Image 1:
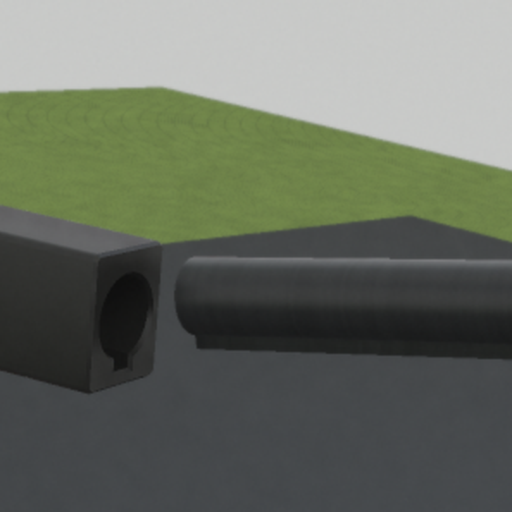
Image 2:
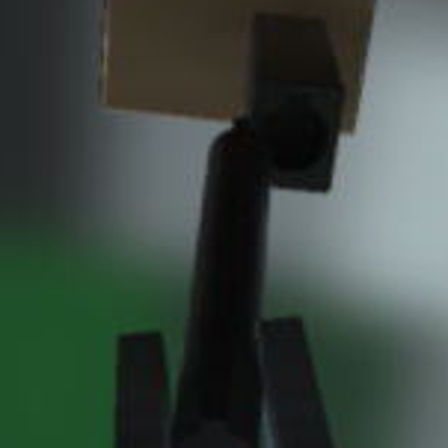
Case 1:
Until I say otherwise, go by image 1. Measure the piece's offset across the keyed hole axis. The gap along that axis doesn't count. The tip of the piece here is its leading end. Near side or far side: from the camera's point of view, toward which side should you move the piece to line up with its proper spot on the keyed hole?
Near side
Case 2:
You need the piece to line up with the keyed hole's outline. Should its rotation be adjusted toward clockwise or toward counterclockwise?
It should be adjusted toward clockwise.
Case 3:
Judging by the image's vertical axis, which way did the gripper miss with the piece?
Up
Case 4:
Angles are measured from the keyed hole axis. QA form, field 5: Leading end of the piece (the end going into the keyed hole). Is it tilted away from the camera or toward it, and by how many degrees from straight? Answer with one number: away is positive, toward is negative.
2°
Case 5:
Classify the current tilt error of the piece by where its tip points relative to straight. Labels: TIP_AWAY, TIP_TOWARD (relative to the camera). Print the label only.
TIP_AWAY
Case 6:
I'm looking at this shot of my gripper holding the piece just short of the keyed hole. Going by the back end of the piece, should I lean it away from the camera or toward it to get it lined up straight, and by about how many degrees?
Away from the camera, 2°
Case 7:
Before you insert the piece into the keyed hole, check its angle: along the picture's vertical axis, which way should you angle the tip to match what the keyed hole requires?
Up
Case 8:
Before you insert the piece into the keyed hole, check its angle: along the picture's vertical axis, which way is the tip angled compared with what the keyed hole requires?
Down
